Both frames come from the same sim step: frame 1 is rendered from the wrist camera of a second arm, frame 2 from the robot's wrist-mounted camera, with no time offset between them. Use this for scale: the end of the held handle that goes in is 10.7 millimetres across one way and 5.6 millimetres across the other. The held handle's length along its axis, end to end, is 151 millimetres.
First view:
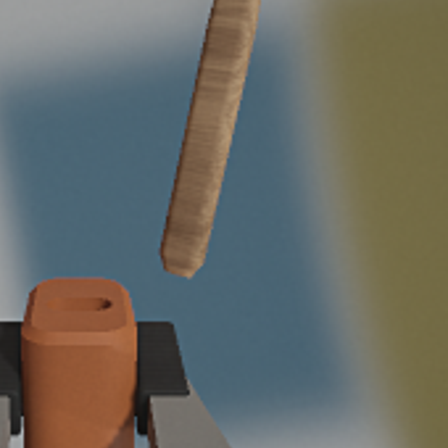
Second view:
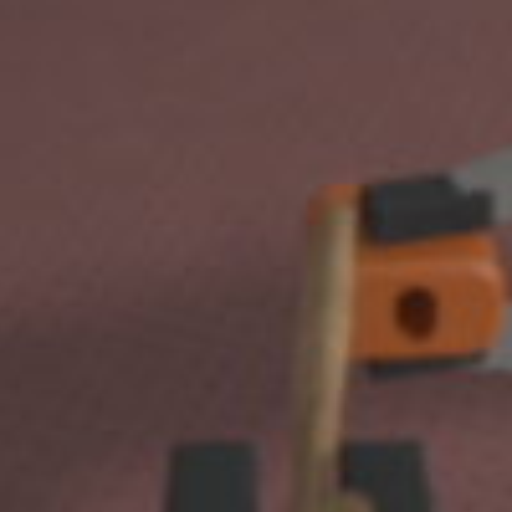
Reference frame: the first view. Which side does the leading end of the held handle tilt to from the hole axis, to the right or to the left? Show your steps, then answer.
Leading end at (177,273)
50 mm back along its center line: (226,51)
If it were straight, that would be at (187,45)
The difference has a component of 41.7 px to the right
At about 4.74 px/mm, that's 41.7 / 4.74 = 8.8 mm
Its rear end leans asin(8.8 / 50) = 10° that way, so its leading end points to the left
=> left
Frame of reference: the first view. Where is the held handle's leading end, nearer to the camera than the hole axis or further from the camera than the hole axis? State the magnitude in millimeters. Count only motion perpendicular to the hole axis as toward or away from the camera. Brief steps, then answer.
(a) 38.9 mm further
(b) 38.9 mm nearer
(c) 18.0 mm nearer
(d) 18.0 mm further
The first view: leading end at (177,273), hole at (79,303)
The second view: leading end at (332,222), hole at (415,315)
Let g be the gap along the axis, d the offset away from the first view's camera, and s the offset to the right in the first view
s ≈ 21.3 mm
In the first view it looks 6.9 mm out along the axis: 0.94 g + 0.33 d - 0.03 s = 6.9
In the second view it looks -11.1 mm across the axis (right is positive): -0.96 d + 0.29 s = -11.1
Solving: g = 1.7 mm, d = 18.0 mm
=> d
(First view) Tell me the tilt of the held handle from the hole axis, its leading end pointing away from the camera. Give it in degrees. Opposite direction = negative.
-6
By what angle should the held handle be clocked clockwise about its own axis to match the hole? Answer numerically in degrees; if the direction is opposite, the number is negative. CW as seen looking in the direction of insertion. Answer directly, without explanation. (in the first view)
-32
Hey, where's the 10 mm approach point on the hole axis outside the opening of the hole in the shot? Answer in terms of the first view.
(79,257)
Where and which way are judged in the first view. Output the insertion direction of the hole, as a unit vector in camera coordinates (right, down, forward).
[0.00, 0.96, 0.27]
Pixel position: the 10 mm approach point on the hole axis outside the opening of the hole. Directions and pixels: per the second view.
(421,343)
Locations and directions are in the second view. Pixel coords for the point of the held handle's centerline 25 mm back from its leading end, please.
(328,267)
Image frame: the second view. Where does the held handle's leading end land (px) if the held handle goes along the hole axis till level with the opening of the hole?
(331,217)
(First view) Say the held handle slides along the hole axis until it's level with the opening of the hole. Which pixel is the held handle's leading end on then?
(177,280)
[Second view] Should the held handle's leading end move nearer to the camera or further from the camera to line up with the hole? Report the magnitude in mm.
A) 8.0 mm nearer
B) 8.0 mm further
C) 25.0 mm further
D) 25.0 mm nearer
C
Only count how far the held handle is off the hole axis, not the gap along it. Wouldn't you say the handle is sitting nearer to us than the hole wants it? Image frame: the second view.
Yes
